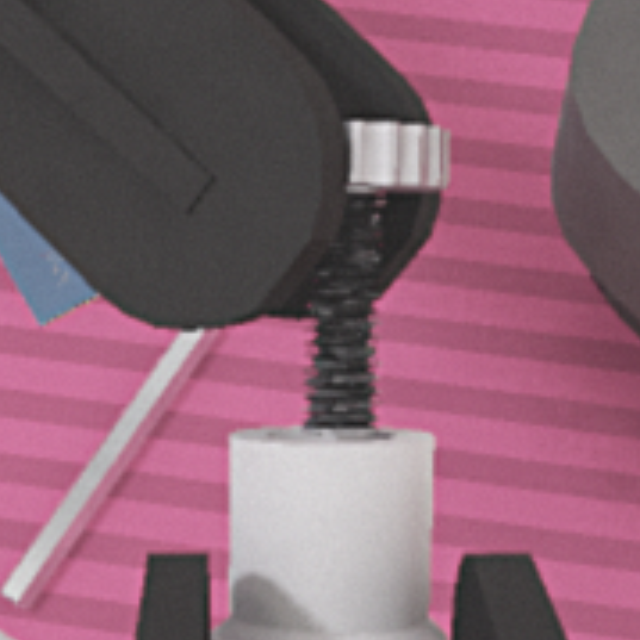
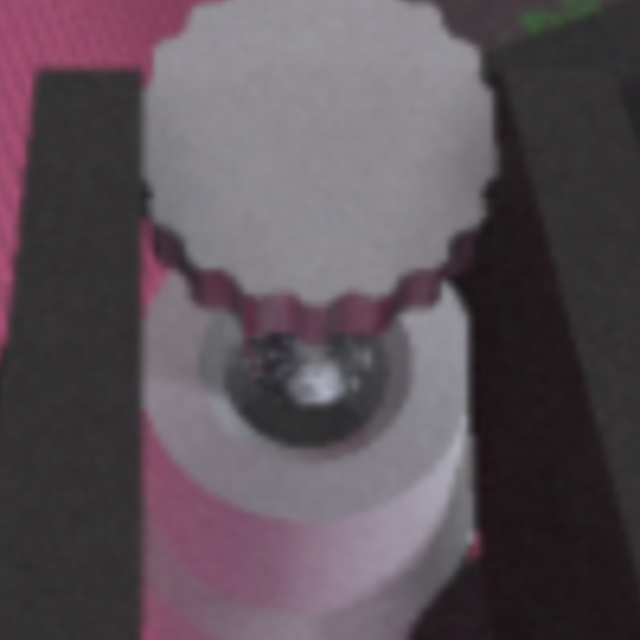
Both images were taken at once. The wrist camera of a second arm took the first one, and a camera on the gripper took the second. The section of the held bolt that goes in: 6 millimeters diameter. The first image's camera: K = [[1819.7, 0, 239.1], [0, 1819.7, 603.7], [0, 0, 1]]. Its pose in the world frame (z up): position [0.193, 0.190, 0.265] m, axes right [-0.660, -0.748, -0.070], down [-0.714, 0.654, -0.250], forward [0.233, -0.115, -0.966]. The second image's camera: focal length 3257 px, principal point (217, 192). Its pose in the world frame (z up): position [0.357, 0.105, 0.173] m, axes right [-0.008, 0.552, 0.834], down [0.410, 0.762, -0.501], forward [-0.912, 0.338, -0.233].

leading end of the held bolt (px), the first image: (340, 433)
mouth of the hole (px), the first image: (331, 435)
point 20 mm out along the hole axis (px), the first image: (335, 154)
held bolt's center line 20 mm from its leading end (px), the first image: (347, 151)
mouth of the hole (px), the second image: (306, 362)
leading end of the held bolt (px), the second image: (307, 345)
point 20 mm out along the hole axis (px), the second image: (323, 169)
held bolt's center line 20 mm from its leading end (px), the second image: (315, 149)
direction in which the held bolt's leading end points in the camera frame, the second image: [0.01, 0.42, 0.91]
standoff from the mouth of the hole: 0.2 mm
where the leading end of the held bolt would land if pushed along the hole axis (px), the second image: (307, 347)
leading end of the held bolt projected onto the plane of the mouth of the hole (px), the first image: (340, 435)
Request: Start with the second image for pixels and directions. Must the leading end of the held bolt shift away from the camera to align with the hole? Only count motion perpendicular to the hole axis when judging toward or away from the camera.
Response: no
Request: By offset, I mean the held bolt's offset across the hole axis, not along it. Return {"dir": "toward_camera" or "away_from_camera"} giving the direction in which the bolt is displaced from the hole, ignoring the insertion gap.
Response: {"dir": "away_from_camera"}
